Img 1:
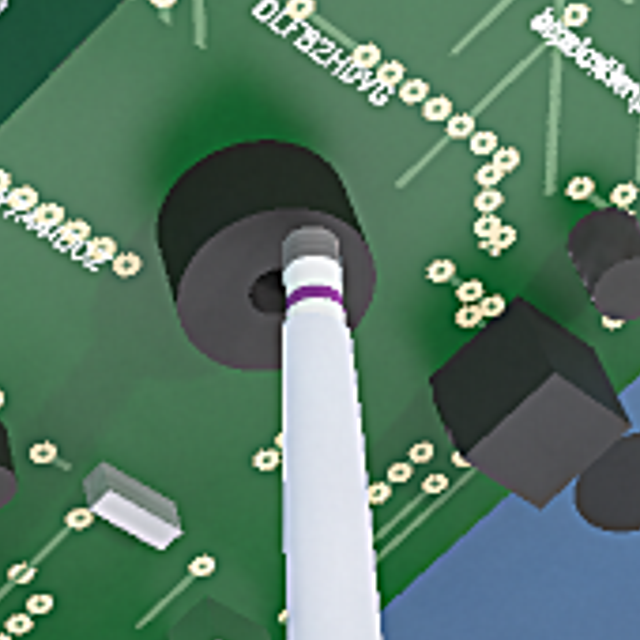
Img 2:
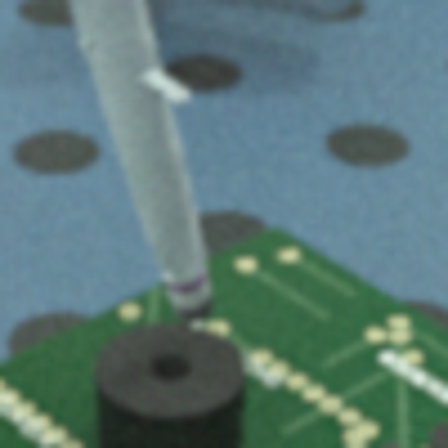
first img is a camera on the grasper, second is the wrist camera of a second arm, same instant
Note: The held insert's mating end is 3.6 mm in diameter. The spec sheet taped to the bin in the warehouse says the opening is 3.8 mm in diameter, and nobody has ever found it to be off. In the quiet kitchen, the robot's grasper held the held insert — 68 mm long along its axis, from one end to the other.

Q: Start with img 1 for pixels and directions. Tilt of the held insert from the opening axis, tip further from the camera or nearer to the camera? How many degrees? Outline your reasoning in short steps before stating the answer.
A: If it were straight, the held insert would be seen about 39° from end-on
It's seen about 53° from end-on
Its back end leans 53 - 39 = 14° further from the camera, so its tip points nearer to the camera
So: nearer, 14°
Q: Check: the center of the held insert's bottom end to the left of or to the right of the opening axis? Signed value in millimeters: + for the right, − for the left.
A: 3.1
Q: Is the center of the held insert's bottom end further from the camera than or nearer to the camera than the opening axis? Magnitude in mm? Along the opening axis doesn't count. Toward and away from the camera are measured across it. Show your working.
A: Img 1: tip at [310, 243], opening at [277, 291]
Img 2: tip at [194, 308], opening at [170, 367]
Let g be the gap along the axis, d the offset away from img 1's camera, and s the offset to the right in img 1
s ≈ 3.1 mm
In img 1 it looks -2.2 mm out along the axis: 0.64 g + 0.77 d - 0.01 s = -2.2
In img 2 it looks 5.2 mm out along the axis: 0.79 g - 0.61 d + 0.12 s = 5.2
Solving: g = 2.4 mm, d = -4.8 mm
So: nearer, 4.8 mm
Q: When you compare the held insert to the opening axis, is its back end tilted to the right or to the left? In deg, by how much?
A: left, 13°
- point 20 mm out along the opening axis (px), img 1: [348, 495]
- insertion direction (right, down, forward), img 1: [-0.23, -0.52, 0.82]
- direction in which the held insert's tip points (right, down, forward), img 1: [-0.06, -0.74, 0.66]
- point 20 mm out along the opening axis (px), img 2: [170, 173]
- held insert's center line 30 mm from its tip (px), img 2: [125, 68]
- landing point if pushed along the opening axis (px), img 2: [194, 330]
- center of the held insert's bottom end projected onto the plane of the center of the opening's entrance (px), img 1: [302, 220]
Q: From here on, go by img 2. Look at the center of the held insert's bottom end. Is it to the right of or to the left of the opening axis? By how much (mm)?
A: right, 2.1 mm
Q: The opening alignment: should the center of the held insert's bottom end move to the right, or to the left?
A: left
